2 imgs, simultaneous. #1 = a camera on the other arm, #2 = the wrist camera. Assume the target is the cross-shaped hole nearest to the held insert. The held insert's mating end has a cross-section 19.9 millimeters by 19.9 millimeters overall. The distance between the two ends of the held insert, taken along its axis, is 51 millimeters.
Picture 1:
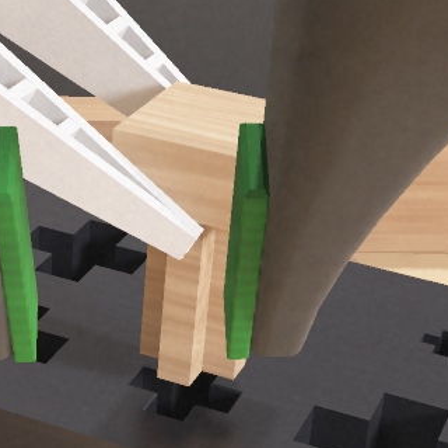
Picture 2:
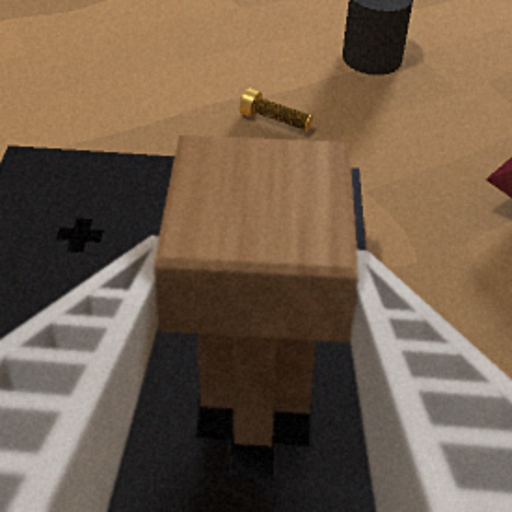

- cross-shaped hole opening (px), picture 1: x=184, y=387
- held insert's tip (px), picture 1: x=192, y=358
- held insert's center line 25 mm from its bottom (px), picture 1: x=203, y=245
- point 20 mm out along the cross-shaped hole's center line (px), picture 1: x=191, y=301
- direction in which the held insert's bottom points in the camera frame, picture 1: [-0.06, 0.88, 0.47]
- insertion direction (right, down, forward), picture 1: [-0.05, 0.87, 0.49]
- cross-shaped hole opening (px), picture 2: x=253, y=420
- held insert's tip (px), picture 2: x=255, y=393
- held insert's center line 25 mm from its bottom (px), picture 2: x=257, y=307
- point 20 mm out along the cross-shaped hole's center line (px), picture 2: x=258, y=357
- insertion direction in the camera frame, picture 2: [-0.02, 0.81, 0.58]
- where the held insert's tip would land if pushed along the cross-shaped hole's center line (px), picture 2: x=254, y=415
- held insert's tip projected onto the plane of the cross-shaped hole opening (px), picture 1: x=189, y=389

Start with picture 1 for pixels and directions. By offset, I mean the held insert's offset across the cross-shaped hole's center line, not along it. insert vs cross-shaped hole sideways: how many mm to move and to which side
1.1 mm, left

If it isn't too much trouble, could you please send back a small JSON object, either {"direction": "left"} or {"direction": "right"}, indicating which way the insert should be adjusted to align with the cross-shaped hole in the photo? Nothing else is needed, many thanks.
{"direction": "left"}

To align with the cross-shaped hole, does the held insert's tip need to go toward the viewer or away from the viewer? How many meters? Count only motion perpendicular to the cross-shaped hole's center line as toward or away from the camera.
0.0004 m away

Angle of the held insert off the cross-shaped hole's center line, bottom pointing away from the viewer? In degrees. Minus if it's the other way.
-1.5

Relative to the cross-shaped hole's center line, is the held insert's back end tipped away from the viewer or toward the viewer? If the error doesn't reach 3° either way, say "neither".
neither

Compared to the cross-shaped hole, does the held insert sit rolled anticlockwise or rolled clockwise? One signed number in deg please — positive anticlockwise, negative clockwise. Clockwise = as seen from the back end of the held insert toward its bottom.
0.0
